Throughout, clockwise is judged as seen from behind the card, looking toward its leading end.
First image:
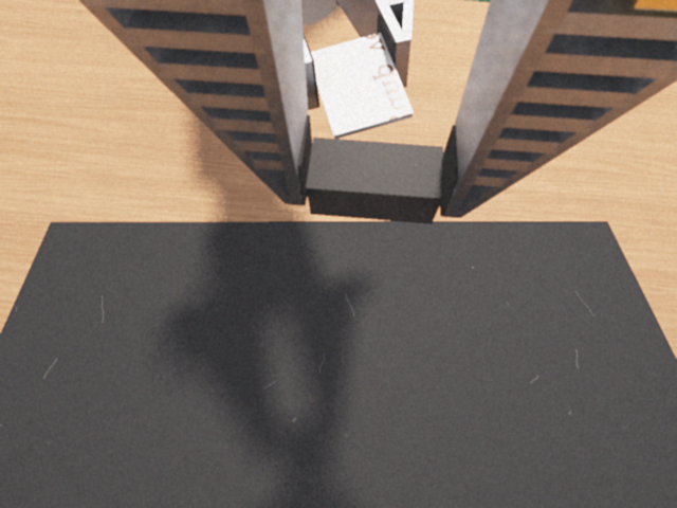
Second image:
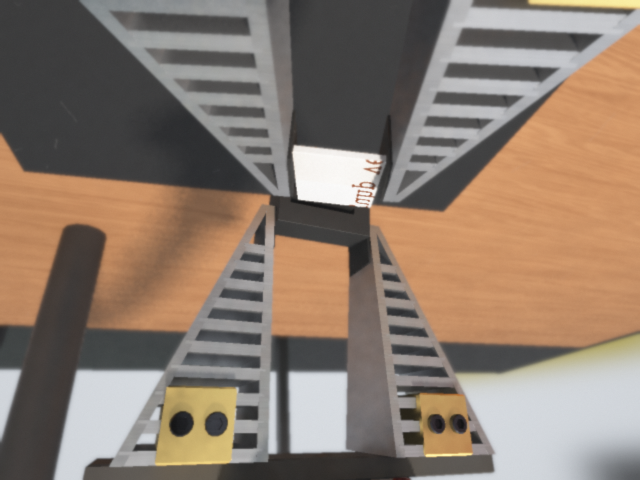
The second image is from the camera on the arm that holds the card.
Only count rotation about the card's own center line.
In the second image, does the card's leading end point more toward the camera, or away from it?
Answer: Away
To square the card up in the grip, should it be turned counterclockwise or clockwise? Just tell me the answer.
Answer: Counterclockwise
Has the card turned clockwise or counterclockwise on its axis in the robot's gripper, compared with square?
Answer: Clockwise
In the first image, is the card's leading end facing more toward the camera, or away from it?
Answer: Toward
